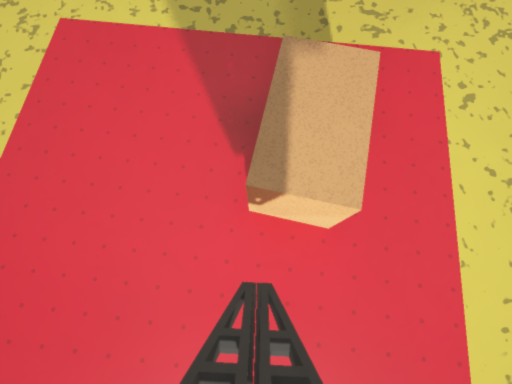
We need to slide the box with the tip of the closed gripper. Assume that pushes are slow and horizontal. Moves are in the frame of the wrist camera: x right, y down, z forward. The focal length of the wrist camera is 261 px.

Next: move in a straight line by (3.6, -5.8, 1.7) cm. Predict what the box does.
It slides, and turns counterclockwise by about 15° (seen from above).

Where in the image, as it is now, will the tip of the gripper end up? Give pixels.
(329, 156)
